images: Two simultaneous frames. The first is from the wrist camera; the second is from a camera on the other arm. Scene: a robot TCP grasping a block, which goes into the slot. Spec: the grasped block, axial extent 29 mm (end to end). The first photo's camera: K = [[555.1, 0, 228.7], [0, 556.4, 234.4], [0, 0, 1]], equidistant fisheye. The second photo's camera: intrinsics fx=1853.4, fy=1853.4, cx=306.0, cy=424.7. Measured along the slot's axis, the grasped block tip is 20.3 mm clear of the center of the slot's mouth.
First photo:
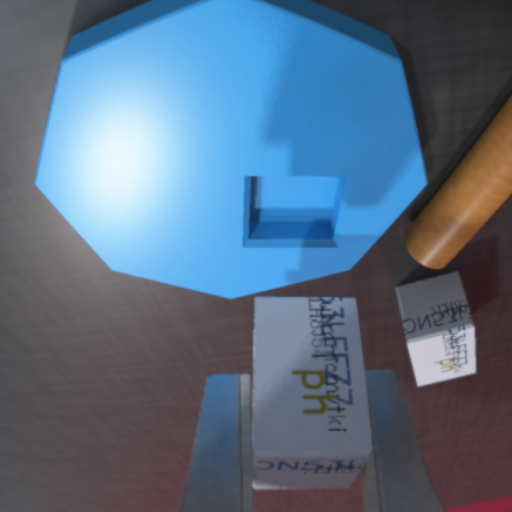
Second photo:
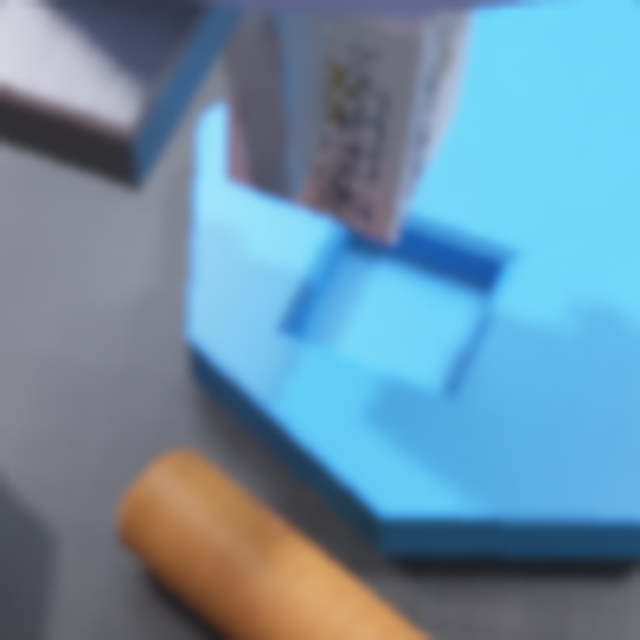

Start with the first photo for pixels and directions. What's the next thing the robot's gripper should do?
Swing the block's rear end 3 deg further from the camera, pivoting on its tip. Move the block 0.9 mm to the right and 7.4 mm nearer to the camera. Then push it straight in.
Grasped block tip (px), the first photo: (301, 323)
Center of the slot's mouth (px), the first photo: (295, 214)
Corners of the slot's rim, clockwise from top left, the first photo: (251, 180), (347, 181), (333, 243), (248, 243)
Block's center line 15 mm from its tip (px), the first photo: (304, 395)
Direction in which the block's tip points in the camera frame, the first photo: [0.04, -0.73, 0.68]
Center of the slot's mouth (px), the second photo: (400, 291)
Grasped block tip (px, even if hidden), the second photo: (340, 152)
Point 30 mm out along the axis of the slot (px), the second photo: (418, 112)
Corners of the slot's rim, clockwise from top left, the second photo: (355, 201), (508, 256), (447, 387), (288, 327)
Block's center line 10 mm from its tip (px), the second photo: (348, 84)
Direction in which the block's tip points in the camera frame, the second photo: [-0.06, 0.51, 0.86]
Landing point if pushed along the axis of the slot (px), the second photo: (334, 269)
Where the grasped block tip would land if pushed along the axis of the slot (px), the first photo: (293, 239)
